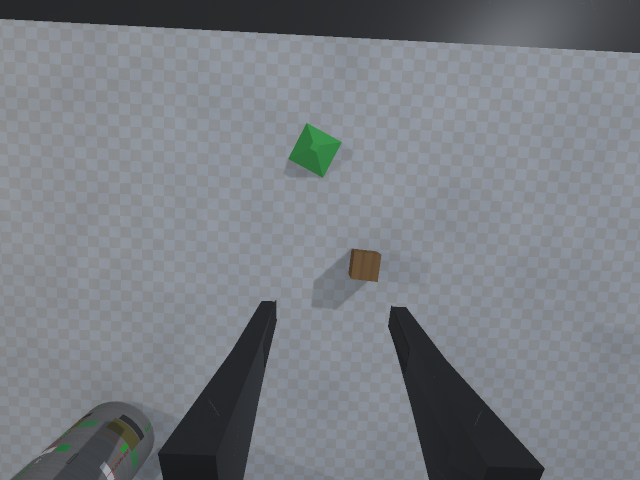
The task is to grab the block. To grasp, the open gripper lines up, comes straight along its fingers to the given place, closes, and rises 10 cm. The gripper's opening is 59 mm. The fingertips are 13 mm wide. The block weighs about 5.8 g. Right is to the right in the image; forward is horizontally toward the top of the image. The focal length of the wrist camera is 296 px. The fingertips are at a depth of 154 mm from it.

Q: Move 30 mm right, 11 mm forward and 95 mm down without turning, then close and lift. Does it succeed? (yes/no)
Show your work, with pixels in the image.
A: Open fingertips: (327, 260) and (398, 263)
Their height above the table: 7 mm
Way in: clear.
The fingers overlap it by 15 mm from their tips.
Width at the pads: 22 mm
Once gripped, the pads press on it head-on.
Weight: about 5.8 g
Center of mass: (364, 264)
The pads can hold that.
Answer: yes

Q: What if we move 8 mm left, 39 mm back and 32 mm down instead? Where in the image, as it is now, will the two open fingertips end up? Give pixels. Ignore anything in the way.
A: (272, 353) and (364, 357)

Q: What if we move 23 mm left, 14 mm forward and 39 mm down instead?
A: (249, 270) and (340, 274)

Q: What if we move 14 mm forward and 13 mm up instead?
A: (272, 291) and (397, 297)

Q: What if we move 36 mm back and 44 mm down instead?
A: (286, 341) and (373, 345)
